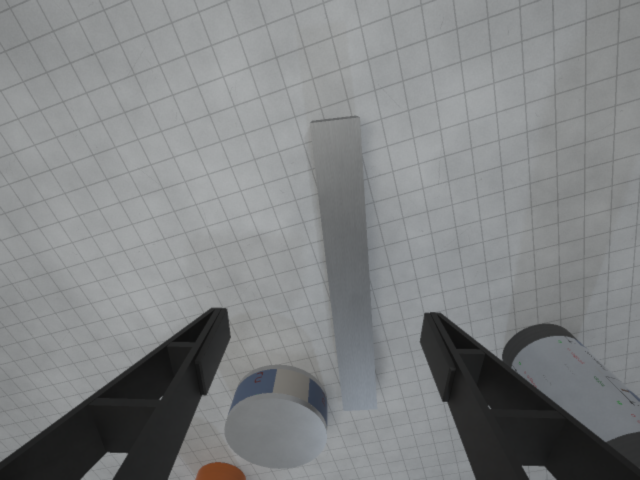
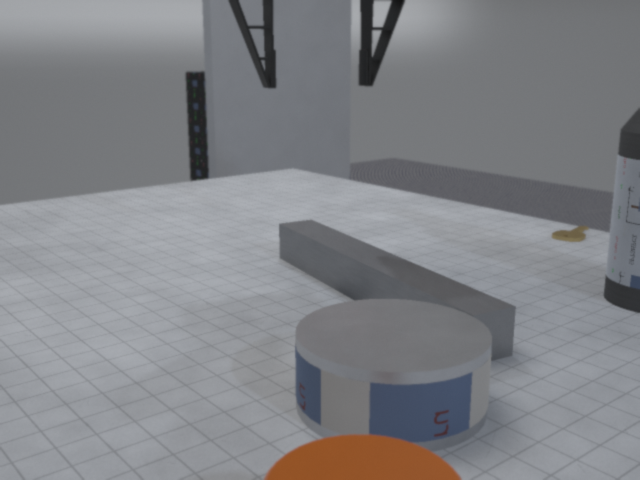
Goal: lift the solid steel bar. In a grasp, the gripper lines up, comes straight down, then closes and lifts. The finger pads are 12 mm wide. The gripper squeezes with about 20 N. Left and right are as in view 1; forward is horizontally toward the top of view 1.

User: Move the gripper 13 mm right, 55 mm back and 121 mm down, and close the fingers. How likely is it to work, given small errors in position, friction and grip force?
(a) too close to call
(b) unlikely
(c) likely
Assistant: c
